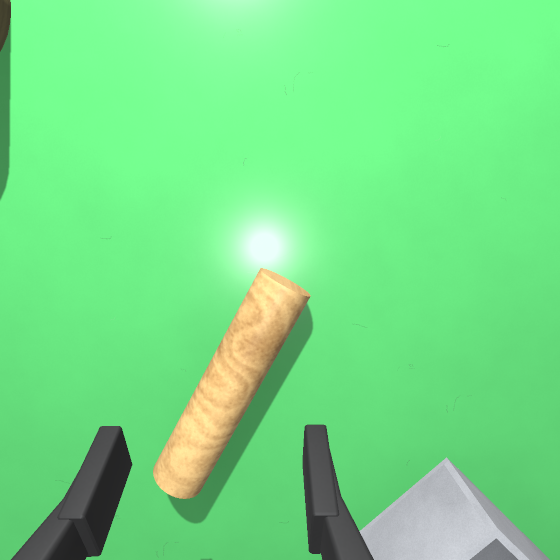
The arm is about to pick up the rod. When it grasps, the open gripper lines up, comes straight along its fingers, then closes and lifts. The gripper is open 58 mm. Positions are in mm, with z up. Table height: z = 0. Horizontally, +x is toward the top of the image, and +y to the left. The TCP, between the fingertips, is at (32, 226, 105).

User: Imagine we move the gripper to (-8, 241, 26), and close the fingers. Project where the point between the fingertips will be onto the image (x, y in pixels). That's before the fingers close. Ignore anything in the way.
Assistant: (210, 426)

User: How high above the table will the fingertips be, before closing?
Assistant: 26 mm

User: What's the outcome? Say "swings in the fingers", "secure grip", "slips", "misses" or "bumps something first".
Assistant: slips

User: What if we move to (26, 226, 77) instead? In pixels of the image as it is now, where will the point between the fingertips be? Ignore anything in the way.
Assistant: (226, 417)

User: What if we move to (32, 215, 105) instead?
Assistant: (249, 444)

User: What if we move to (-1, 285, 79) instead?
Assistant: (82, 480)

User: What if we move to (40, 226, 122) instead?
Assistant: (206, 453)
